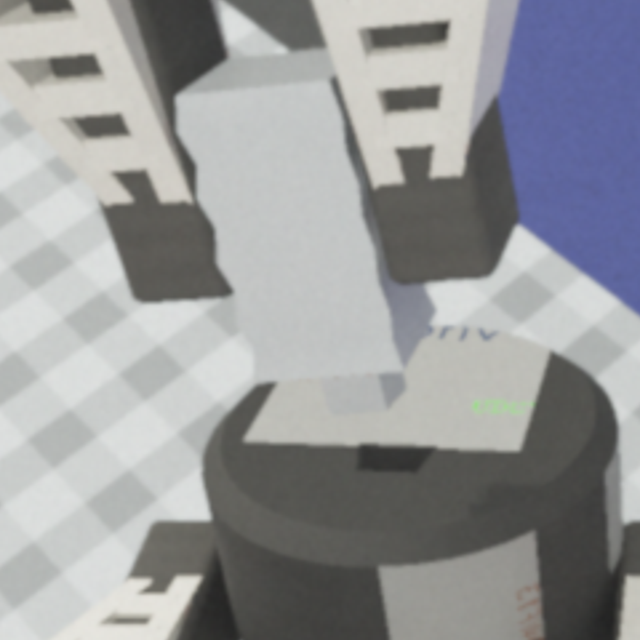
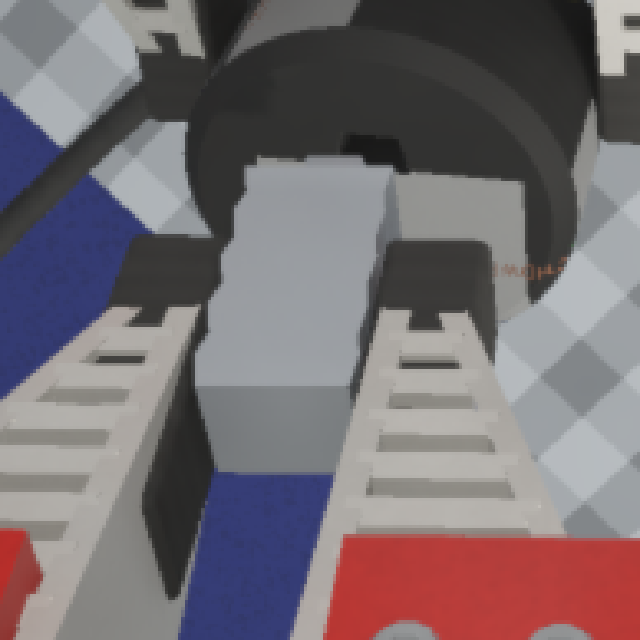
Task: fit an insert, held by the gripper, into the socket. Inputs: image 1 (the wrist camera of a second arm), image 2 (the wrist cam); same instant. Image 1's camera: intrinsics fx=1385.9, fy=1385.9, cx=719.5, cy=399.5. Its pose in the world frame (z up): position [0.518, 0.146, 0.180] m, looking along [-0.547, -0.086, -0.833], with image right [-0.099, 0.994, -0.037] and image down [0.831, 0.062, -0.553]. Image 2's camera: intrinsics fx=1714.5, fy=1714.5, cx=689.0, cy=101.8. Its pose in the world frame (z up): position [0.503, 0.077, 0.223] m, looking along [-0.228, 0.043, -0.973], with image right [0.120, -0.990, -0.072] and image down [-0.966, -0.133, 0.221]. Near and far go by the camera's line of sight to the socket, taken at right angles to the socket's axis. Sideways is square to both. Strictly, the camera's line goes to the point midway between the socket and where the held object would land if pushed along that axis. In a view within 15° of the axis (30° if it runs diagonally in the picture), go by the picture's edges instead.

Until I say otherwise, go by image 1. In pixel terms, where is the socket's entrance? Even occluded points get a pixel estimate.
(392, 457)
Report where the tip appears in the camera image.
(364, 403)
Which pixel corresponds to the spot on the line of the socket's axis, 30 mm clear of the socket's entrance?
(340, 112)
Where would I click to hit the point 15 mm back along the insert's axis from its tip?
(316, 219)
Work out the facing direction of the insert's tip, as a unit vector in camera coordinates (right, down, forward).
[0.11, 0.88, 0.46]
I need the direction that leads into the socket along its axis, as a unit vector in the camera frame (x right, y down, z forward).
[-0.01, 0.84, 0.54]
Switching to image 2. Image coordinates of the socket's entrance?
(371, 153)
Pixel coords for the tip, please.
(337, 171)
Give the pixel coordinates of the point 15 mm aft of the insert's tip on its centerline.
(306, 311)
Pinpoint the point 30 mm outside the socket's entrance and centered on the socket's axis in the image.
(261, 409)
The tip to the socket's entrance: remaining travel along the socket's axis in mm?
8 mm
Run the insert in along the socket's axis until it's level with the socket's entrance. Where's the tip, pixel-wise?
(365, 108)
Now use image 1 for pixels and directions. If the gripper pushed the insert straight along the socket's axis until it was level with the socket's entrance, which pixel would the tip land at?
(378, 492)
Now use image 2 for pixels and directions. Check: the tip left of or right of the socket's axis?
Left
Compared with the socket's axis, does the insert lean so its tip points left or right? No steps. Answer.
Left
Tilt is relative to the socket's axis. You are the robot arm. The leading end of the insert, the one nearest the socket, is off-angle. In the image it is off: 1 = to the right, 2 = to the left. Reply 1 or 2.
2
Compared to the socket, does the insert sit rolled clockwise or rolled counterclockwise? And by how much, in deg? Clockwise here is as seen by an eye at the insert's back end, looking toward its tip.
0°
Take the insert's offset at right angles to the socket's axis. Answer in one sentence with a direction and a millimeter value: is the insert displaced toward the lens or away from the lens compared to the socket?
It is displaced 4 mm toward the lens.
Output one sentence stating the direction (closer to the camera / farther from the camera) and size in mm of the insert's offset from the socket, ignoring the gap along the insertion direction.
The insert is 4 mm closer to the camera.
